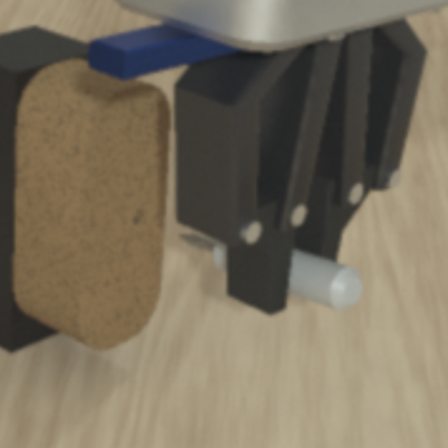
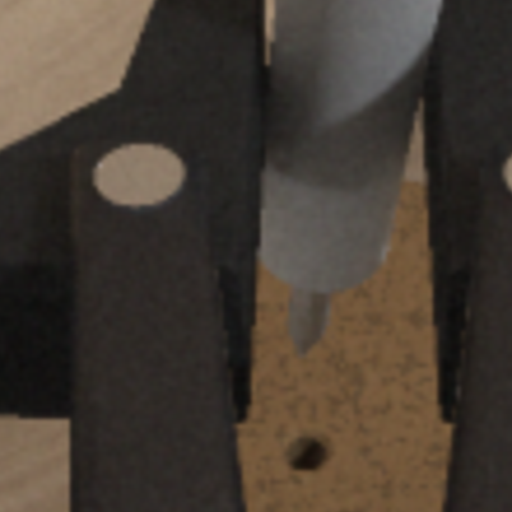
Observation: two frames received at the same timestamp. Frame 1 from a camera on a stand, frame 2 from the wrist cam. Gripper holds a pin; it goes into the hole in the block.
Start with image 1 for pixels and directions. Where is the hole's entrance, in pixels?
(139, 217)

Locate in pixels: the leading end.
(179, 235)

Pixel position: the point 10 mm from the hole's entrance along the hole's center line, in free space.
(169, 230)

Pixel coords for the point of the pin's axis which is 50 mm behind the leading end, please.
(334, 285)

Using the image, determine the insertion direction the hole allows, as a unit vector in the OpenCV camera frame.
[-0.67, -0.28, 0.69]

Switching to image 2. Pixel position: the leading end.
(301, 355)

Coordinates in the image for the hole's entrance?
(305, 449)

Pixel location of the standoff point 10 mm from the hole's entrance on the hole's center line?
(302, 381)

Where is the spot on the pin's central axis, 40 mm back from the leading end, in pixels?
(354, 19)

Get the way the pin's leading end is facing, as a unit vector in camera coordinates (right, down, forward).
[-0.10, 0.74, 0.67]

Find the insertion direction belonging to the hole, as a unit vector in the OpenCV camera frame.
[0.00, 0.82, 0.57]

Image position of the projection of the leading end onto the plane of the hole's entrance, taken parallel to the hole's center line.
(304, 449)

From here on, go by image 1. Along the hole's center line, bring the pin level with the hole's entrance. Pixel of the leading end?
(139, 218)

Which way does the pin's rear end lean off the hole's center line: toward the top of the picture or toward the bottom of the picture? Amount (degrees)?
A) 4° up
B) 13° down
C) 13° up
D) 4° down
A

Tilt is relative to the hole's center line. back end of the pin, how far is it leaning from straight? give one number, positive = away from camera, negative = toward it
-9°

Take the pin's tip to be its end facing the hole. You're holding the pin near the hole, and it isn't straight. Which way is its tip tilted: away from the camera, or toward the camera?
away

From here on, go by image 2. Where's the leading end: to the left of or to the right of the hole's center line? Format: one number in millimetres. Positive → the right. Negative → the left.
0.0
